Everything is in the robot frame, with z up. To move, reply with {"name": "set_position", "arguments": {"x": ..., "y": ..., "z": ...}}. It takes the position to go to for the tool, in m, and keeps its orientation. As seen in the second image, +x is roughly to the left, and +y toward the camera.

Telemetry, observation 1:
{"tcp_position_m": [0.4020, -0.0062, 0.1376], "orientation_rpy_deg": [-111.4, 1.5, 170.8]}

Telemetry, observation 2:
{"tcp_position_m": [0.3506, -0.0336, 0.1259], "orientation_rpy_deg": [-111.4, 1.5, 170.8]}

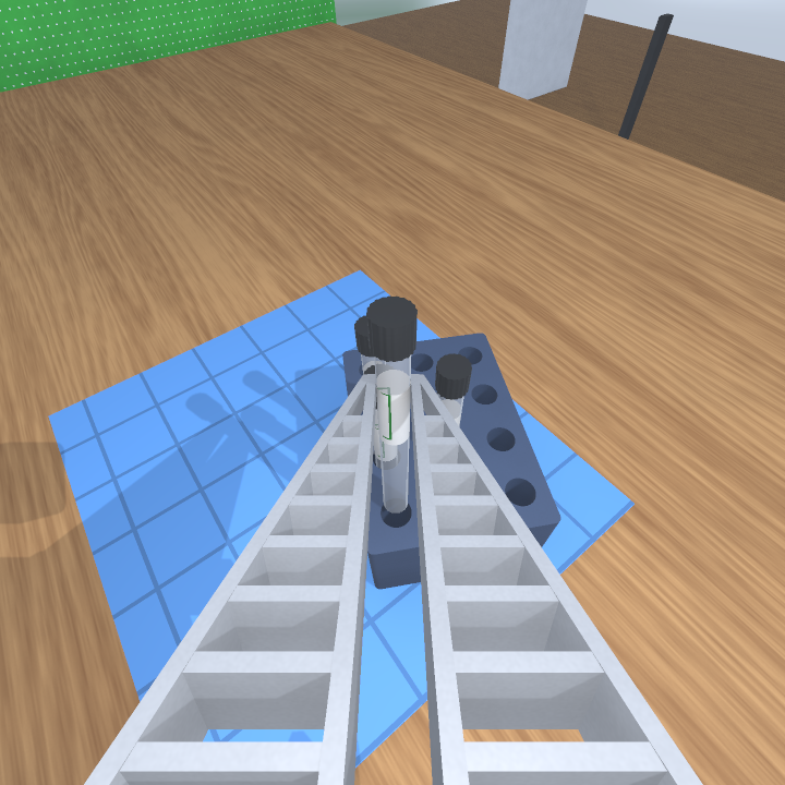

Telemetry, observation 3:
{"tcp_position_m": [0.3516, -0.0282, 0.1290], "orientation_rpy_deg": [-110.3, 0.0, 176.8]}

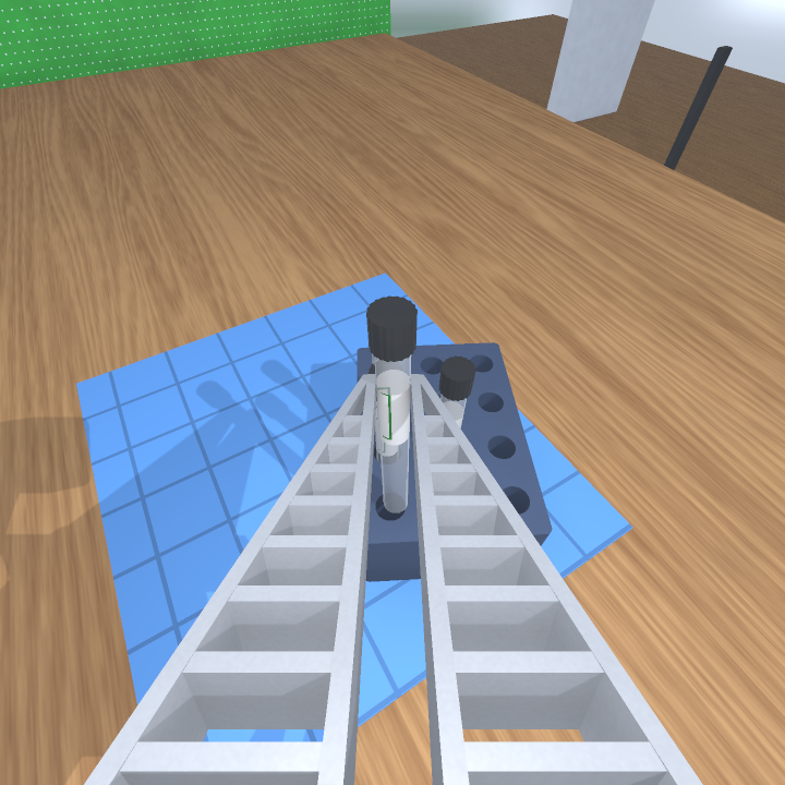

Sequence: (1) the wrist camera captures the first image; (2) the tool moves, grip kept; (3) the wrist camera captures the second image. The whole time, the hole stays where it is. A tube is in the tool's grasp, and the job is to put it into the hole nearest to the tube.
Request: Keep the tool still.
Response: {"name": "set_position", "arguments": {"x": 0.3516, "y": -0.0282, "z": 0.1290}}
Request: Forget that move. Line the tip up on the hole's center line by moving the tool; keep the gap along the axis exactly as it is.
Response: {"name": "set_position", "arguments": {"x": 0.3539, "y": -0.0283, "z": 0.1290}}
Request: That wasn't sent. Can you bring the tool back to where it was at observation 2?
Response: {"name": "set_position", "arguments": {"x": 0.3506, "y": -0.0336, "z": 0.1259}}
